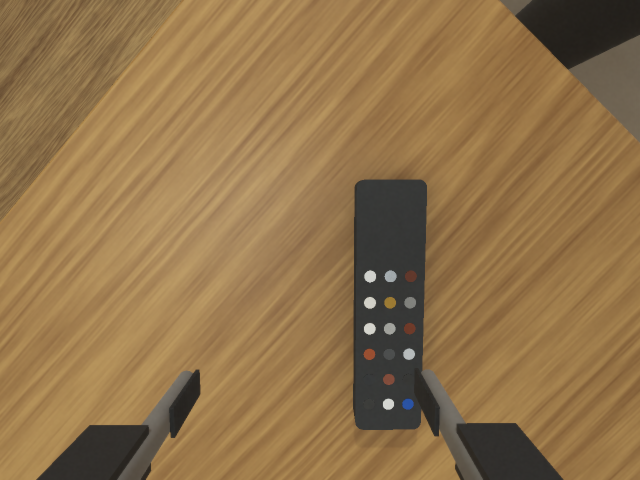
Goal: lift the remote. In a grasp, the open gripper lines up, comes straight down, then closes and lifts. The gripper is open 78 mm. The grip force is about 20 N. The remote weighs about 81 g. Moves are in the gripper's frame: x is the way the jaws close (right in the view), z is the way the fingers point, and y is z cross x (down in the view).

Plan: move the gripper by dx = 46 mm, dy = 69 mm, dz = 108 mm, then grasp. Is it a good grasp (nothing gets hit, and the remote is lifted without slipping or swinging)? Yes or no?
Yes

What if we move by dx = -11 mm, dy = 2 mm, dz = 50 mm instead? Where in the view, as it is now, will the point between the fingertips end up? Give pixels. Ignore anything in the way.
(288, 337)

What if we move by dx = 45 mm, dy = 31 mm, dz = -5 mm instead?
(430, 467)

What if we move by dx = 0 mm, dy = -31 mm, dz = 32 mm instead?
(308, 278)

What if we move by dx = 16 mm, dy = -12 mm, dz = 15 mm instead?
(349, 334)

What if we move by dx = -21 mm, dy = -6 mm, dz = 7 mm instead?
(252, 359)

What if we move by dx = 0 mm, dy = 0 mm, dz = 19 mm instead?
(308, 359)
